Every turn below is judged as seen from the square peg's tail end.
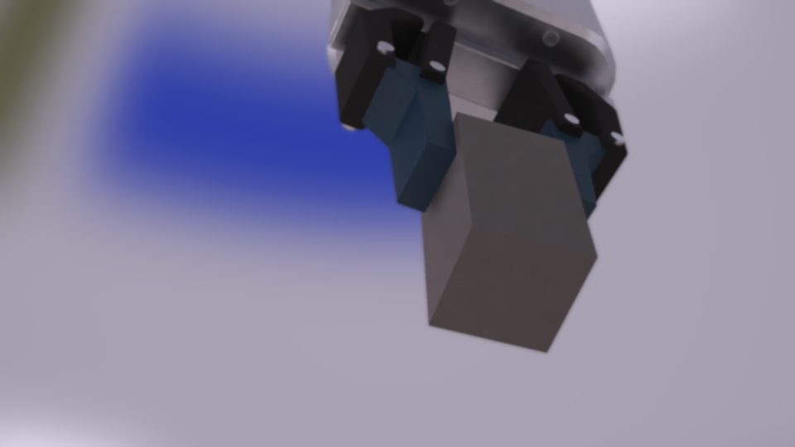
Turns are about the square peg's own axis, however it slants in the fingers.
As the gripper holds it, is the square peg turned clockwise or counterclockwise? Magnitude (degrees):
Clockwise, 6 degrees
